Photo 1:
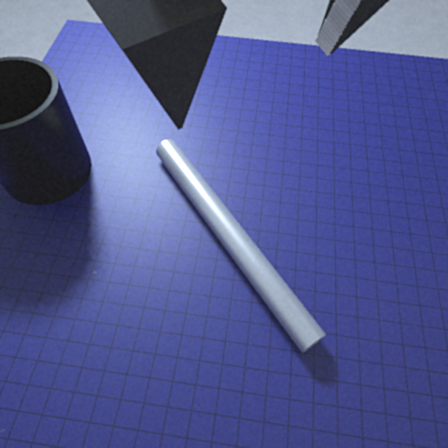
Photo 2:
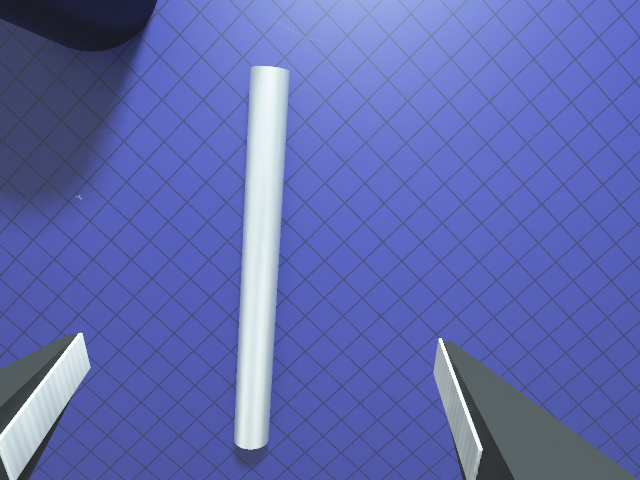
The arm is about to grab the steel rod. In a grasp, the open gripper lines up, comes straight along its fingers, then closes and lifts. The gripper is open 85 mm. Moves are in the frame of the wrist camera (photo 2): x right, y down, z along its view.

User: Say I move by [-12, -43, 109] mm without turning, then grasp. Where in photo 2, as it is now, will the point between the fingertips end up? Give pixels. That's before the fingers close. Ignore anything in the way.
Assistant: [263, 206]

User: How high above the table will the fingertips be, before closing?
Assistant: 9 mm

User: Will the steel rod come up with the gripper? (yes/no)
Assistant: yes

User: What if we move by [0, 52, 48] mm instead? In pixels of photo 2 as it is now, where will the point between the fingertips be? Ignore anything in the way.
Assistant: [278, 469]

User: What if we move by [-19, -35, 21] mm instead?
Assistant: [203, 214]
